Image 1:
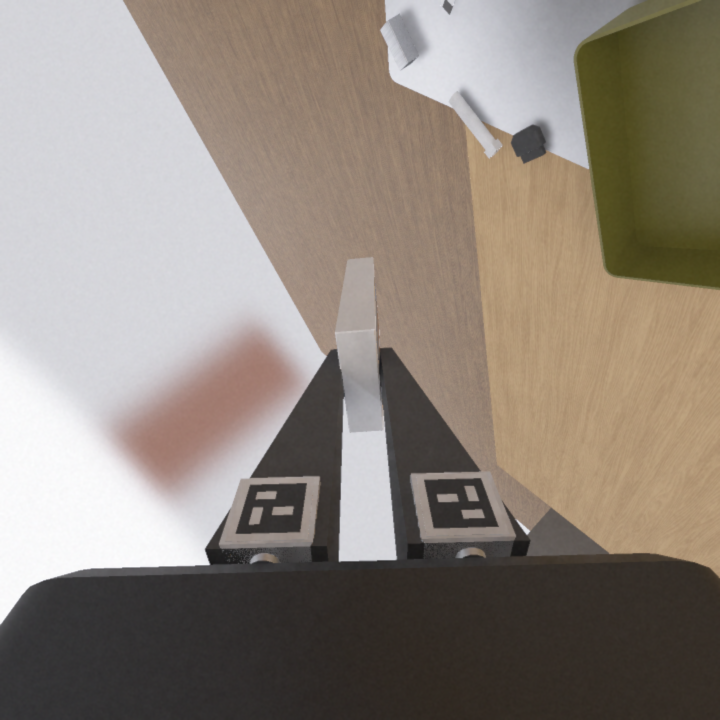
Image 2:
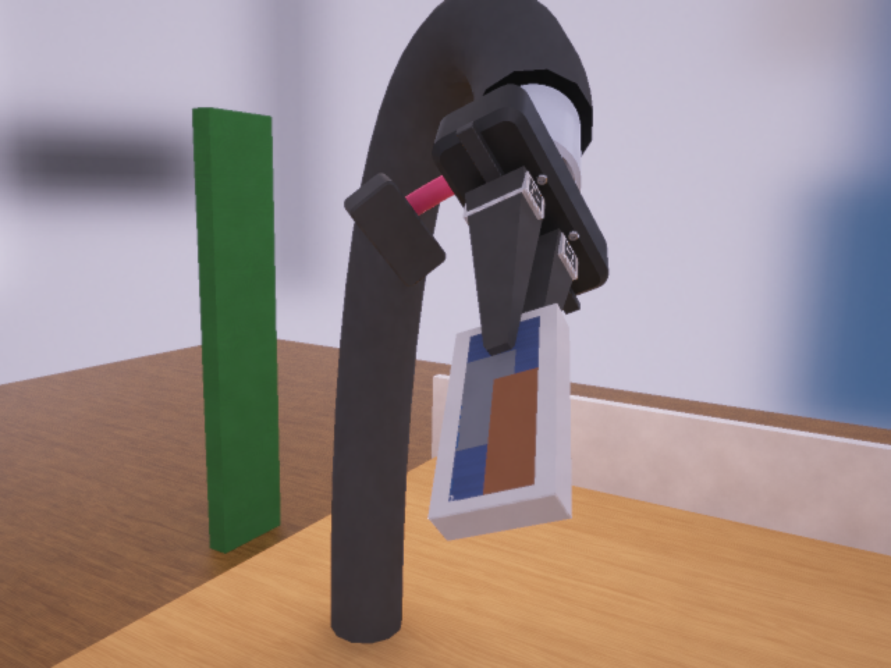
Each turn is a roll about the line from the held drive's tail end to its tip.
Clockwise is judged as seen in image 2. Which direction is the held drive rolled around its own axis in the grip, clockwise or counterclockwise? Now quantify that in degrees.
4 degrees clockwise

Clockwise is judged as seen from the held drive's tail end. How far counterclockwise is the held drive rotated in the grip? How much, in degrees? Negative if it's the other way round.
4

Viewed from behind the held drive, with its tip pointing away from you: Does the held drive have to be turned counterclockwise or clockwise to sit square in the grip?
Clockwise

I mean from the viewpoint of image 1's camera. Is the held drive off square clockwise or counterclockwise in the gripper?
Counterclockwise
